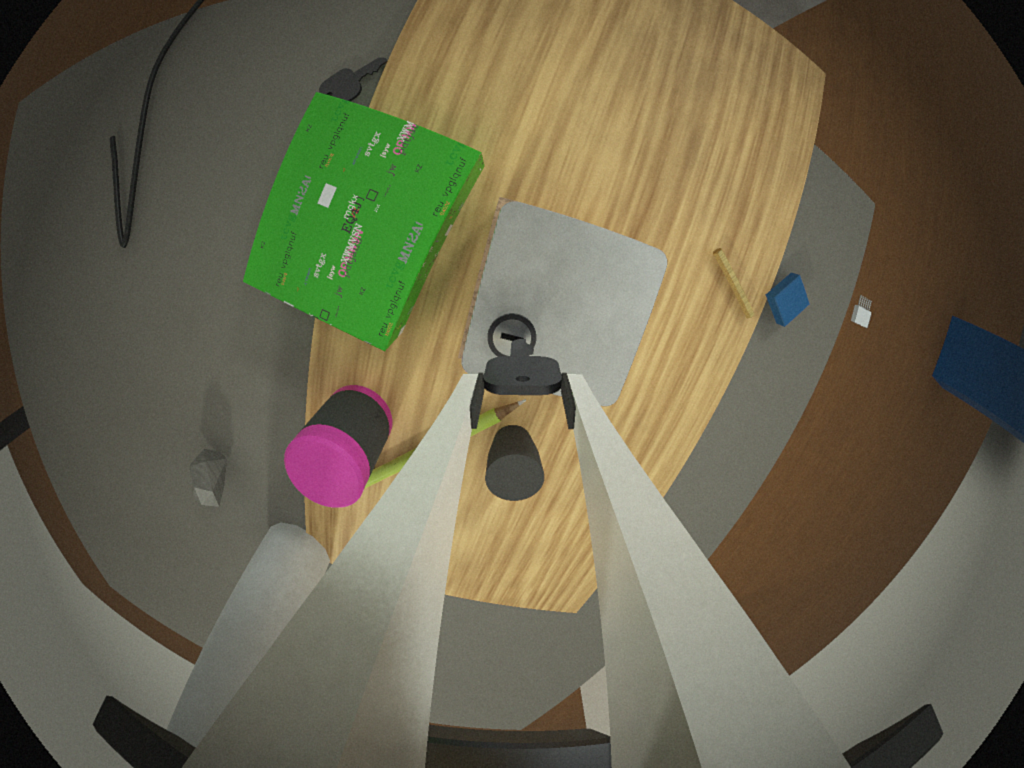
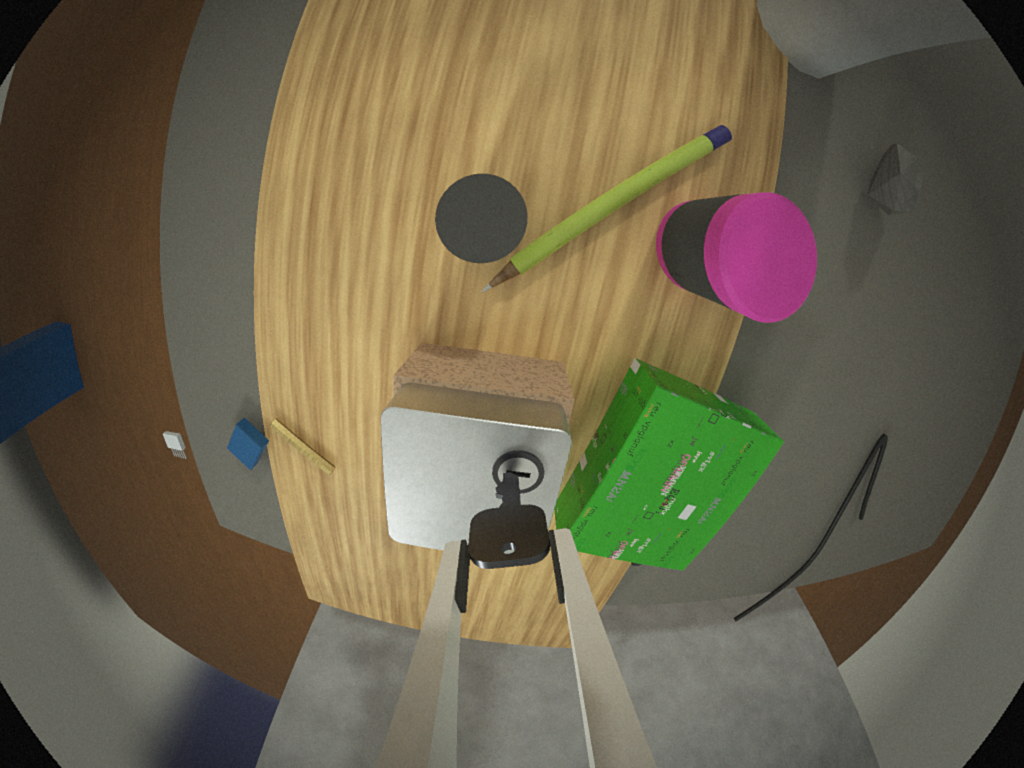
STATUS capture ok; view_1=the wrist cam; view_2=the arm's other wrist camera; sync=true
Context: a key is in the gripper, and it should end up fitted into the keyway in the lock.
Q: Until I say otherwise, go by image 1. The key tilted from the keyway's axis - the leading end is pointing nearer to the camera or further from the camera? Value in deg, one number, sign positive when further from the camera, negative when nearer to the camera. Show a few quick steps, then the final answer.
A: Leading end at (522, 341)
30 mm back along its center line: (522, 374)
If it were straight, that would be at (528, 371)
The difference has a component of 2.2 px further from the camera
At about 3.2 px/mm, that's 2.2 / 3.2 = 0.7 mm
Its rear end leans asin(0.7 / 30) = 1° that way, so its leading end points nearer to the camera
Final answer: -1
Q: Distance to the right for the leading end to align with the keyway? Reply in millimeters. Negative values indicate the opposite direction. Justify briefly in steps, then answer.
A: Leading end at (522, 341), keyway at (512, 338)
Gap along the axis ≈ 1.2 mm
Pushed straight in, it lands at (522, 340)
Its miss has a component of 9.8 px to the right
Scale that way ≈ 2.72 px/mm
Offset = 9.8 / 2.72 = 3.6 mm
Final answer: -3.6
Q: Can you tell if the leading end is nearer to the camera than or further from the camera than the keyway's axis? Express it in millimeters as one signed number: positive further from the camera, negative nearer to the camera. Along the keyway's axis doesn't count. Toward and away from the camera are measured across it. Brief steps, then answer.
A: Image 1: leading end at (522, 341), keyway at (512, 338)
Image 2: leading end at (506, 474), keyway at (518, 474)
Let g be the gap along the axis, d the offset away from image 1's camera, and s the offset to the right in image 1
s ≈ 3.6 mm
In image 1 it looks 1.7 mm out along the axis: 0.28 g + 0.96 d - 0.05 s = 1.7
In image 2 it looks 0.3 mm out along the axis: 0.6 g - 0.76 d + 0.24 s = 0.3
Solving: g = 1.1 mm, d = 1.6 mm
Final answer: 1.6
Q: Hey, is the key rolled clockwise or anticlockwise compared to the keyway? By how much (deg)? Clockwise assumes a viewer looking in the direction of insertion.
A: 16° anticlockwise
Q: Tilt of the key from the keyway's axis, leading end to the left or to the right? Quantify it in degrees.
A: 4° right
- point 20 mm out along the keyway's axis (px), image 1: (514, 355)
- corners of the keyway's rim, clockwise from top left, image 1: (501, 332), (524, 337), (522, 343), (500, 338)
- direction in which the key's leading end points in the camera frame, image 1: [0.03, -0.43, 0.90]
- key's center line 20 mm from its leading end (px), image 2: (507, 512)
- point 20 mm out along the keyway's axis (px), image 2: (517, 513)
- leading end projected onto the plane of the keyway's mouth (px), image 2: (506, 472)
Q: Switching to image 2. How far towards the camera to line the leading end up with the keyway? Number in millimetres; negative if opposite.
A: -0.3
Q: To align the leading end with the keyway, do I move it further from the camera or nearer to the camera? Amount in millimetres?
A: 0.3 mm further
